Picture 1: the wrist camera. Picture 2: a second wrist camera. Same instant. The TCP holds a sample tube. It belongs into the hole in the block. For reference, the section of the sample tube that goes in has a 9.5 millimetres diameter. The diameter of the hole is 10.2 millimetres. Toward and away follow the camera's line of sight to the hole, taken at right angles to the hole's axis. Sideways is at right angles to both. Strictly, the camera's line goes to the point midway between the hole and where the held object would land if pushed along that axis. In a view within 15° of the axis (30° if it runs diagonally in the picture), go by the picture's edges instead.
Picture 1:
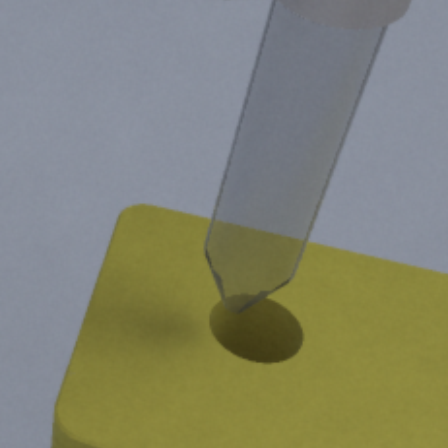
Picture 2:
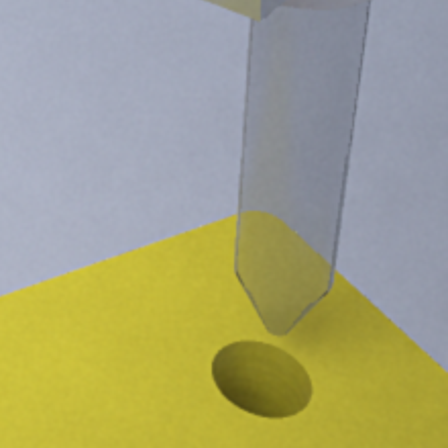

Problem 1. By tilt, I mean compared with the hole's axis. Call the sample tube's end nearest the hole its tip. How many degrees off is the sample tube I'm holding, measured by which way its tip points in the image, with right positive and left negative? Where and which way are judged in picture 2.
5.0°

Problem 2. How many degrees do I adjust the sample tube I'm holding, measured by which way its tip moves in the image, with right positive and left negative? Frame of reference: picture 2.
-5.0°

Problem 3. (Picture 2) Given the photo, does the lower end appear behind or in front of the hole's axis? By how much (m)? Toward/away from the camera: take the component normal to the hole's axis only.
Behind, 0.0033 m

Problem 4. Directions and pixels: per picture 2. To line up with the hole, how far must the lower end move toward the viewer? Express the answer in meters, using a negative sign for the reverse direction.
0.0033
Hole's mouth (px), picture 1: [255, 327]
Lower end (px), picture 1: [234, 304]
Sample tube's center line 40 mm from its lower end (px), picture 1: [325, 23]
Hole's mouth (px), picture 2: [261, 378]
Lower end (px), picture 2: [277, 327]
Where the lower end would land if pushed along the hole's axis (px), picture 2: [270, 356]
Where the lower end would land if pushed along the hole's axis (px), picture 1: [228, 332]
